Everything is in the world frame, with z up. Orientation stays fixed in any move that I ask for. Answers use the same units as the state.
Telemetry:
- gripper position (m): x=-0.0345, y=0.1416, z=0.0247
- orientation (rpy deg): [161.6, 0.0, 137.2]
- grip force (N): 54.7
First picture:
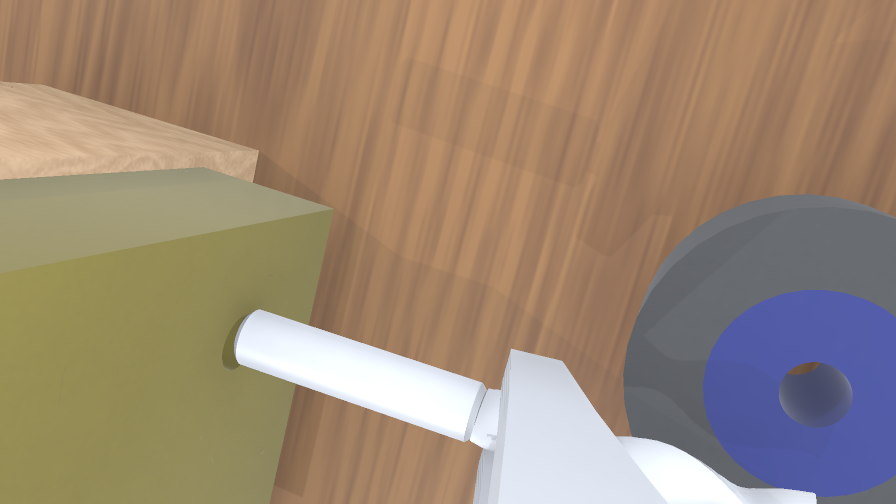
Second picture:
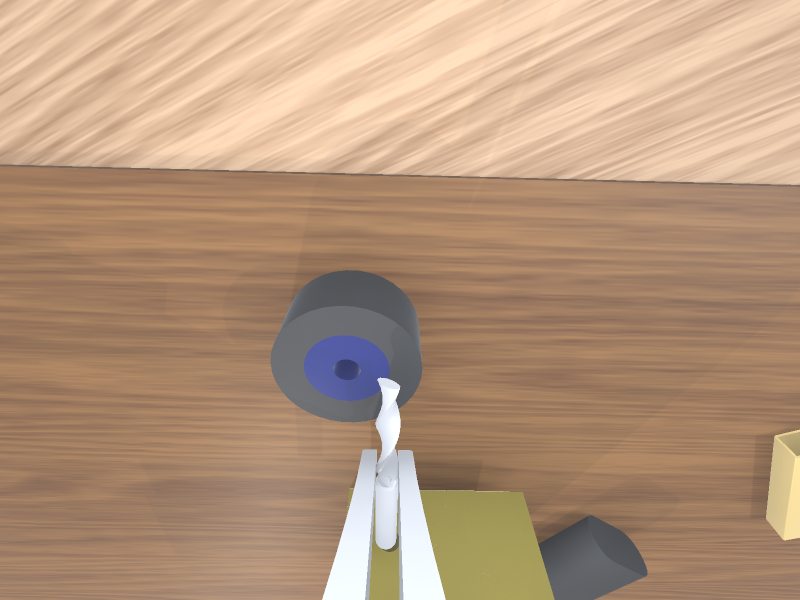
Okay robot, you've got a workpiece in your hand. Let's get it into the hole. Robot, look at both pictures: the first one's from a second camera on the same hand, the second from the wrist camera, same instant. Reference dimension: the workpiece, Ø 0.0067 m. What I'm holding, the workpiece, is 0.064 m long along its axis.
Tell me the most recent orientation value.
[161.6, 0.0, 137.2]
